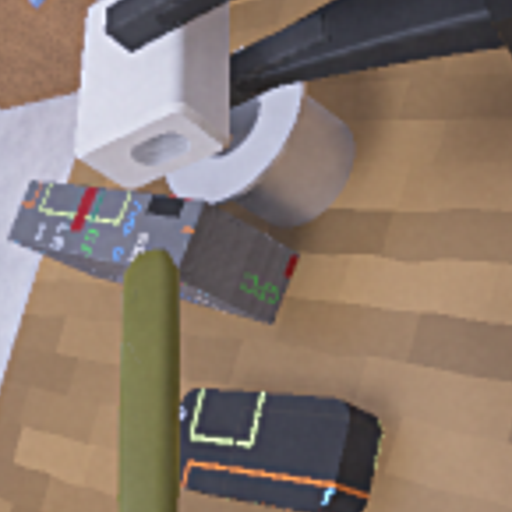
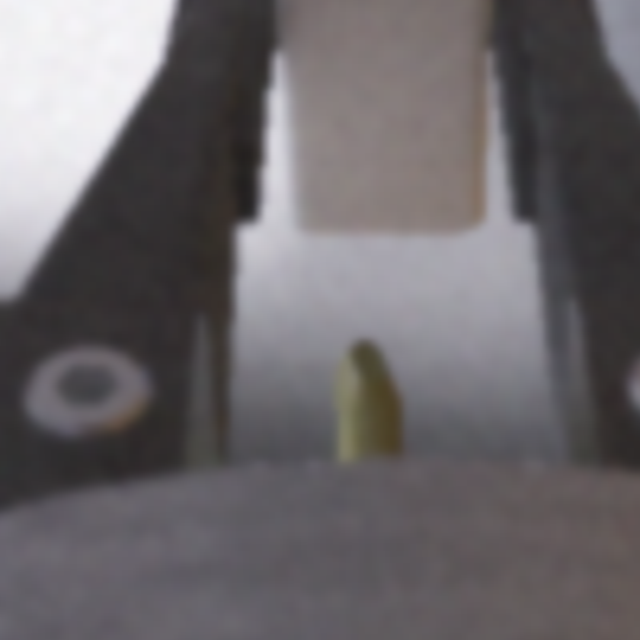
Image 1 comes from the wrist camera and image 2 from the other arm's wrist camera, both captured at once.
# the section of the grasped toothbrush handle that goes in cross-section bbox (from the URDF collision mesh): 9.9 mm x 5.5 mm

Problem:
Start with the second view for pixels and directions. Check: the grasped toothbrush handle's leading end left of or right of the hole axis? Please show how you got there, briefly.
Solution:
Leading end at (368,360), hole at (388,168)
Gap along the axis ≈ 23.6 mm
Pushed straight in, it lands at (362,173)
Its miss has a component of 25.6 px left
Scale that way ≈ 11.12 px/mm
Offset = 25.6 / 11.12 = 2.3 mm
=> left
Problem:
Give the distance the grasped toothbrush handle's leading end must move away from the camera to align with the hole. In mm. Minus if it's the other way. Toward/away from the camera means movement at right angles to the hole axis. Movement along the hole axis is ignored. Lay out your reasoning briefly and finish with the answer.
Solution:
The second view: leading end at (368,360), hole at (388,168)
The first view: leading end at (152,254), hole at (160,149)
Let g be the gap along the axis, d the offset away from the second view's camera, and s the offset to the right in the second view
s ≈ -2.3 mm
In the second view it looks 19.0 mm out along the axis: 0.79 g - 0.62 d - 0.01 s = 19.0
In the first view it looks 17.9 mm out along the axis: 0.81 g + 0.37 d + 0.45 s = 17.9
Solving: g = 23.6 mm, d = -0.5 mm
=> 0.5
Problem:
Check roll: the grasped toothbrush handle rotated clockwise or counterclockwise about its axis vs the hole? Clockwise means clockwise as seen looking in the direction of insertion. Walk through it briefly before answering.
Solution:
Across its leading end, its midline runs from (352,363) to (384,356)
Matched to the hole, that would run from (351,360) to (385,359)
So it's rolled about 16° clockwise
=> clockwise
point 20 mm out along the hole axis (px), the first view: (158,243)
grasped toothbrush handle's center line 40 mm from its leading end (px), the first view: (148,483)
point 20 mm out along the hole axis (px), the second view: (391,328)
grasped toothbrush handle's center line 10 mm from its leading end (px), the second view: (370,429)
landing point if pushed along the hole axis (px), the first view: (155,142)
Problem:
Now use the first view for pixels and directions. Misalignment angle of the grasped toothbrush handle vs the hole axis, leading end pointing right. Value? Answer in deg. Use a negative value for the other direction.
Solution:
0
